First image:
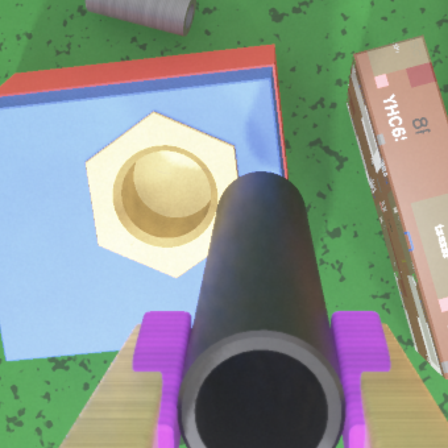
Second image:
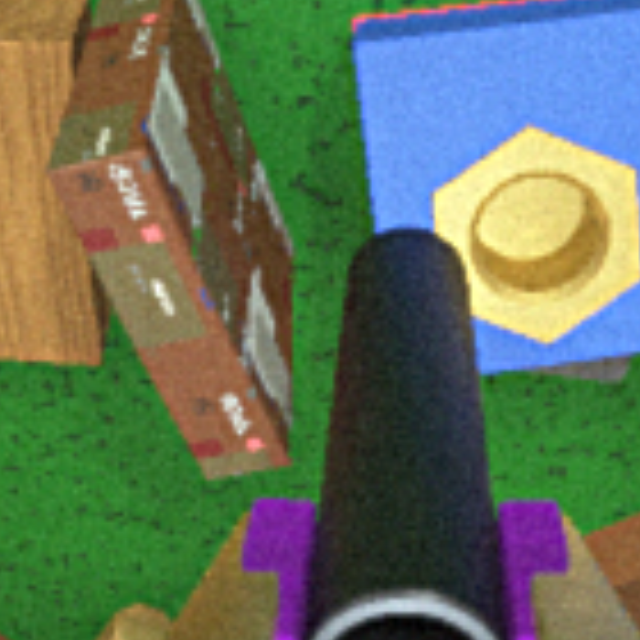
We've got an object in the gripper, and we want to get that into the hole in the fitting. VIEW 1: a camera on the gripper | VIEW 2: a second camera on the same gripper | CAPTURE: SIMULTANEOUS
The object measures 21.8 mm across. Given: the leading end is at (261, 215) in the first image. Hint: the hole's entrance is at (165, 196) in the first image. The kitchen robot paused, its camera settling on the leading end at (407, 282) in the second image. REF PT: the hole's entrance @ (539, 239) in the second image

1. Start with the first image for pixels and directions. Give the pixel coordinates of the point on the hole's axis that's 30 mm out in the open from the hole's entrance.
(147, 231)
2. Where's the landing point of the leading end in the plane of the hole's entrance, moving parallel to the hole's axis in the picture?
(263, 194)
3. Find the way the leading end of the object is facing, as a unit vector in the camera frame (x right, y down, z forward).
[0.00, -0.15, 0.99]
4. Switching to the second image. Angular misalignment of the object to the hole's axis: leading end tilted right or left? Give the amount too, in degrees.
right, 2°
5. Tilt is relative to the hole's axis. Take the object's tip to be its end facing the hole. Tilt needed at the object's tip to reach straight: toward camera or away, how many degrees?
Away, 2°
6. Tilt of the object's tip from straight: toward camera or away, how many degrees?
Toward, 2°
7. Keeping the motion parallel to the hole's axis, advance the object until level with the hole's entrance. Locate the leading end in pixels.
(404, 245)
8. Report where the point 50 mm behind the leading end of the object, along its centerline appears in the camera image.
(406, 423)
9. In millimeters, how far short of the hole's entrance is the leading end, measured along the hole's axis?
19.6 mm
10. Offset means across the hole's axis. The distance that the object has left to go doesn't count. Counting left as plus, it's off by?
25.6 mm
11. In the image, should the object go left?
No
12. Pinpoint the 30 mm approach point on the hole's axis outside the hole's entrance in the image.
(562, 296)
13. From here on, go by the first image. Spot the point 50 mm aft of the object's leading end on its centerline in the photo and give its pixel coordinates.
(261, 280)
